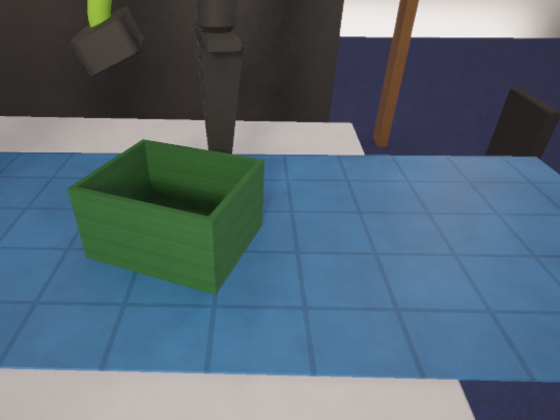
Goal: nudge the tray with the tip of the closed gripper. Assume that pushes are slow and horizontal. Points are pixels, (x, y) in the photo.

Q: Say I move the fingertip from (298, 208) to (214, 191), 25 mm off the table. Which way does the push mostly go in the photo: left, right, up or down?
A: left

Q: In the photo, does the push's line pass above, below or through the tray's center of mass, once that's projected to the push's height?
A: Above it

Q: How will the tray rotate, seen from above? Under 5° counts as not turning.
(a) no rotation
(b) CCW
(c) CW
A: b
